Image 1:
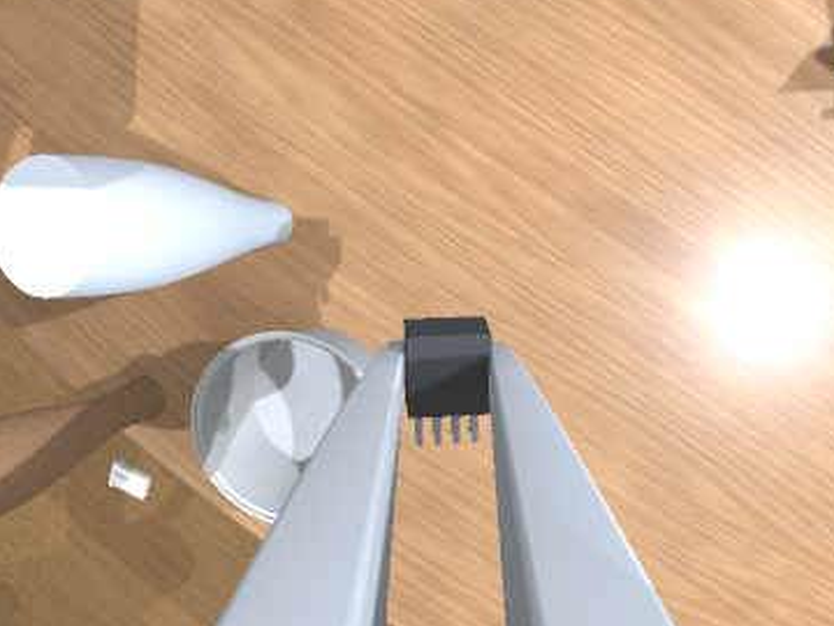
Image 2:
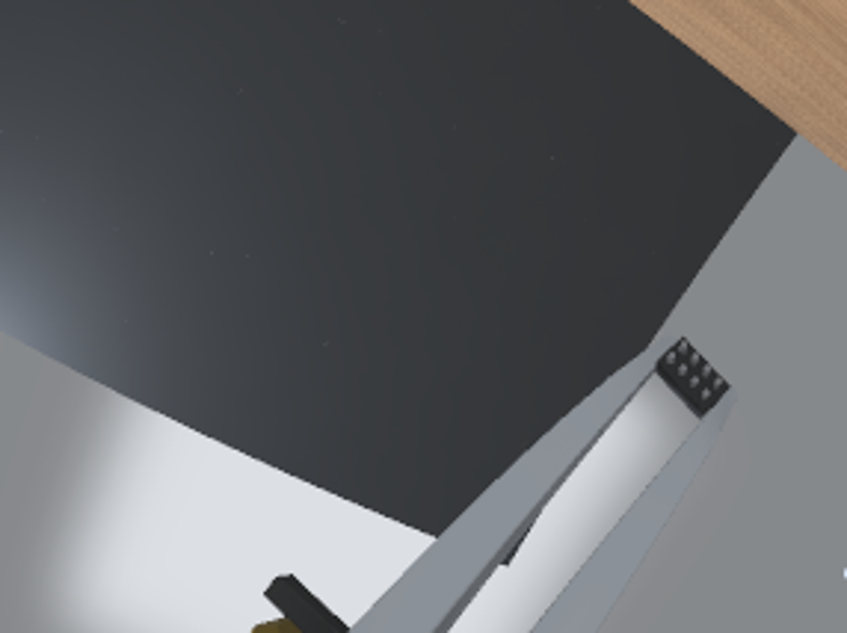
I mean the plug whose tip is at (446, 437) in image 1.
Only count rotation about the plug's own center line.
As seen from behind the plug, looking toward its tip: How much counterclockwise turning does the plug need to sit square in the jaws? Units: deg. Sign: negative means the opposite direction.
-7
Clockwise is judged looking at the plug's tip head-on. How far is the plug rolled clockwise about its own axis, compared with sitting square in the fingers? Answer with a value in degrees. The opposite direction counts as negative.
7
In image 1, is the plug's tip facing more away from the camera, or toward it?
away
